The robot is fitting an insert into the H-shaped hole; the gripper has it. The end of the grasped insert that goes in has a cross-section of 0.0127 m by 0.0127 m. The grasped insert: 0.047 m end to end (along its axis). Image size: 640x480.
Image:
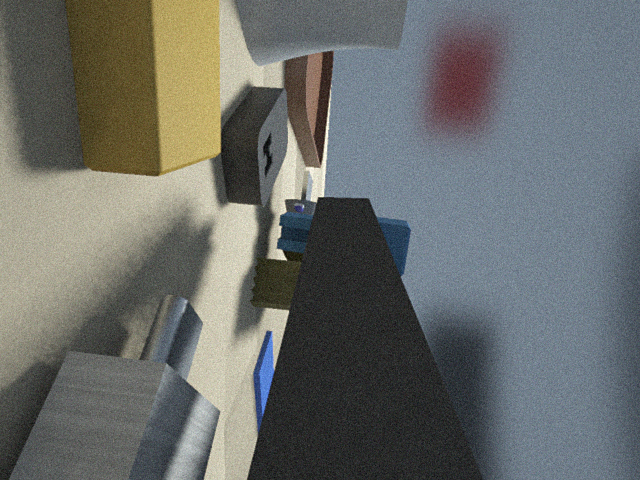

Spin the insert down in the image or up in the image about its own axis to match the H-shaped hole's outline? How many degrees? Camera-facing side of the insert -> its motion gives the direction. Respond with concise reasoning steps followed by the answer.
Across its leading end, its midline runs from (280, 246) to (284, 213)
Matched to the H-shaped hole, that would run from (283, 242) to (282, 216)
So it's rolled about 29° up in the image
Final answer: Down, 29°
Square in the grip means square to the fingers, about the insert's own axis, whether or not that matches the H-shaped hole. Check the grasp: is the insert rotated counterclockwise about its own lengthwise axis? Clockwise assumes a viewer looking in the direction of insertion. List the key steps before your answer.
Across its leading end, its midline runs from (280, 246) to (284, 213)
Square in the fingers, that would run from (283, 242) to (282, 216)
So it's rolled about 29° clockwise
Final answer: No
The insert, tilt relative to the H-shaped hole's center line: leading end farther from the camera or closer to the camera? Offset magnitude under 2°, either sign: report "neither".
Farther
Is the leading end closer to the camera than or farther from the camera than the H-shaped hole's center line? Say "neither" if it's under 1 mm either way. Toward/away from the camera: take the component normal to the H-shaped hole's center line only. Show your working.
Leading end at (282, 229), H-shaped hole at (268, 155)
Gap along the axis ≈ 8.5 mm
Pushed straight in, it lands at (260, 227)
Its miss has a component of 1.9 px closer to the camera
Scale that way ≈ 0.59 px/mm
Offset = 1.9 / 0.59 = 3.2 mm
Final answer: Closer
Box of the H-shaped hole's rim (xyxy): [263, 133, 272, 176]
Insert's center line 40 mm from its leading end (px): (387, 245)
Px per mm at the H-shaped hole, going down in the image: 2.7
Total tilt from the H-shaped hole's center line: 4°
